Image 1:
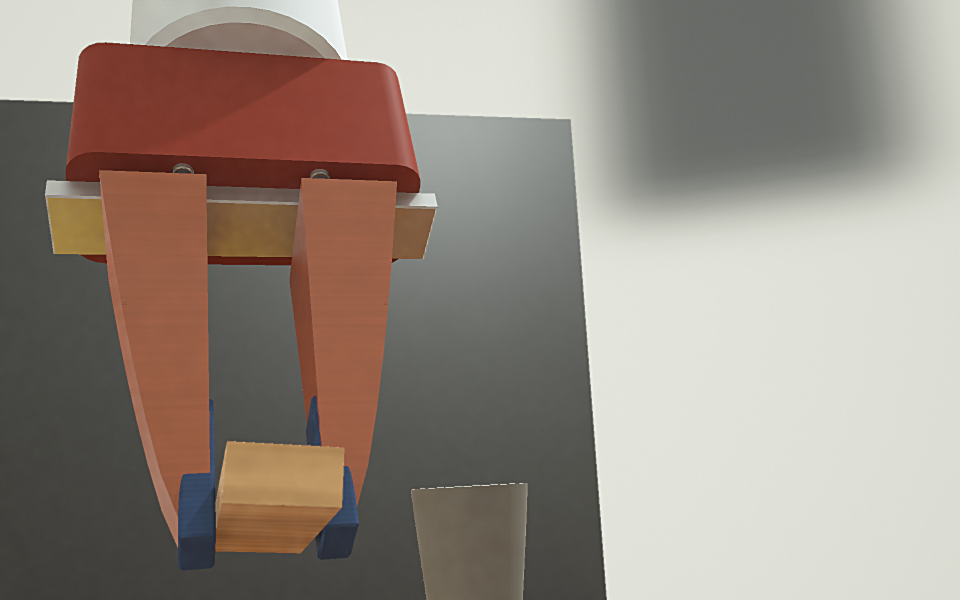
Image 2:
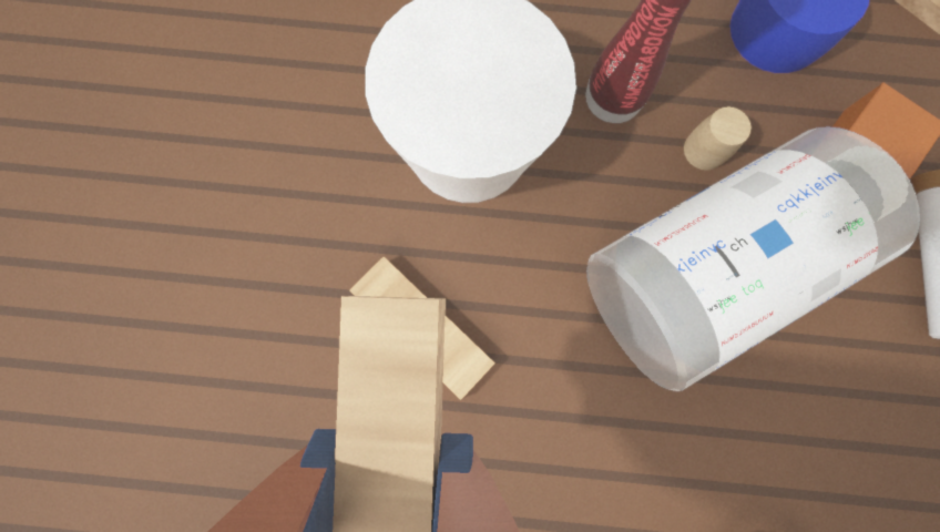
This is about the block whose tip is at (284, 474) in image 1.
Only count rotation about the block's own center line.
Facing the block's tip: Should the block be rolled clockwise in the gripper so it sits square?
no
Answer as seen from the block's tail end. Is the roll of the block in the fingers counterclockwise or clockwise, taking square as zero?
counterclockwise
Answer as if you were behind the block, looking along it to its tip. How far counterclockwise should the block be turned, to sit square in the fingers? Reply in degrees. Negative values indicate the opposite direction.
-6
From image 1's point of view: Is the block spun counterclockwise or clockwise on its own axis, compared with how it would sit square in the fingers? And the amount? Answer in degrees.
6 degrees clockwise
